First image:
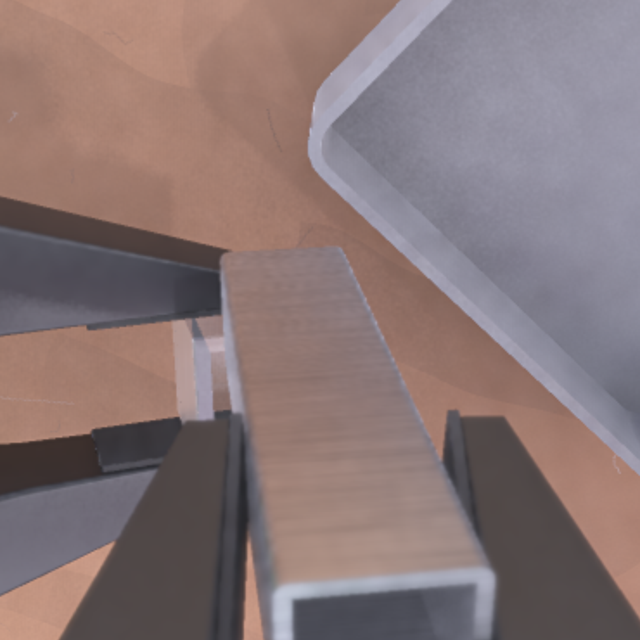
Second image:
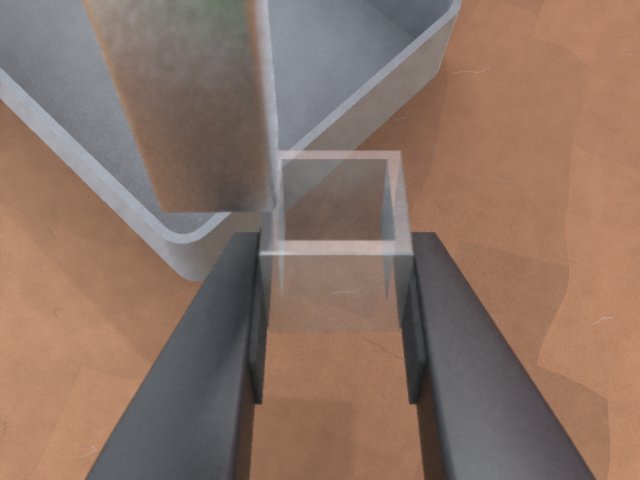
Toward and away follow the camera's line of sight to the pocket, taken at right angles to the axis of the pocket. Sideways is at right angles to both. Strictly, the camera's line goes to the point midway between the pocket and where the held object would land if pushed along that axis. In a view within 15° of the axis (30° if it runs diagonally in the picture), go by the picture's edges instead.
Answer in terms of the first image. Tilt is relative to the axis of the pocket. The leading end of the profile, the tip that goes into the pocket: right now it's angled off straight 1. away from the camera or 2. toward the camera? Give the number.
1
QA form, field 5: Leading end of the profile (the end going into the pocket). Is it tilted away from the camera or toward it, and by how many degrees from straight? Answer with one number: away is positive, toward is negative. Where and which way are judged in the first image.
4°
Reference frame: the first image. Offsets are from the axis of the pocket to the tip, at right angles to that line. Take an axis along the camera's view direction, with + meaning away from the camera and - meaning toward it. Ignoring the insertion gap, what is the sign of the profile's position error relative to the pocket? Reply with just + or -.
-
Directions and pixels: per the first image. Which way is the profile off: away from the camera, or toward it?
toward
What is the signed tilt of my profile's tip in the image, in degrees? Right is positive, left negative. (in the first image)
7°
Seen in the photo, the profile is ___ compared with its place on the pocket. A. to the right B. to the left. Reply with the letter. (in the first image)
A
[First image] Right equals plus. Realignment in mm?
-10 mm
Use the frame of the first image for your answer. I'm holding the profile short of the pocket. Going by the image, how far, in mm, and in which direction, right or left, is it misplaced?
10 mm, right
